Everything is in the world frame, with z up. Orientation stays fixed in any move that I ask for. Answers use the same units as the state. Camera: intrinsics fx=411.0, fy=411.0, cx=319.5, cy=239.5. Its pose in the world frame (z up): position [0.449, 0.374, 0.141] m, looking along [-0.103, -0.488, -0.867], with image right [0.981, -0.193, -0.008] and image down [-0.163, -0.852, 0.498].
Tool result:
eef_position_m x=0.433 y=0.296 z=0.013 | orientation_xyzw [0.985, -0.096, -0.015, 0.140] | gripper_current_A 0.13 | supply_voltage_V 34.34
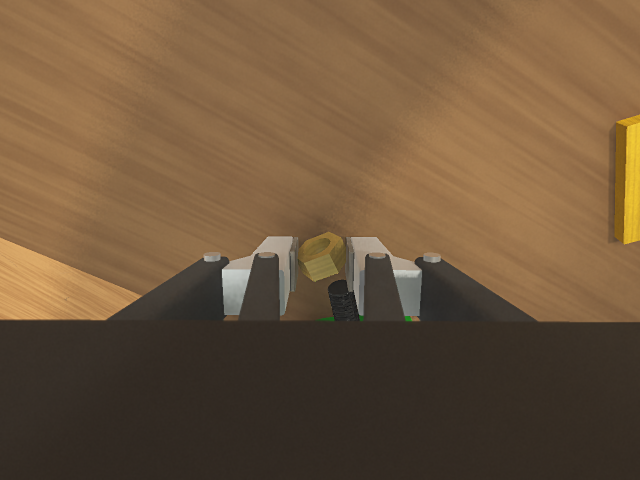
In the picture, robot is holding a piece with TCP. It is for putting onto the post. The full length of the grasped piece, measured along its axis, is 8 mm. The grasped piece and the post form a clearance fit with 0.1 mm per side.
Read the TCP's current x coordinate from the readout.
0.433 m
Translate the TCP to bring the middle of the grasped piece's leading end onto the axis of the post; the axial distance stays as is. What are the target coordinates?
x=0.436 y=0.296 z=0.013
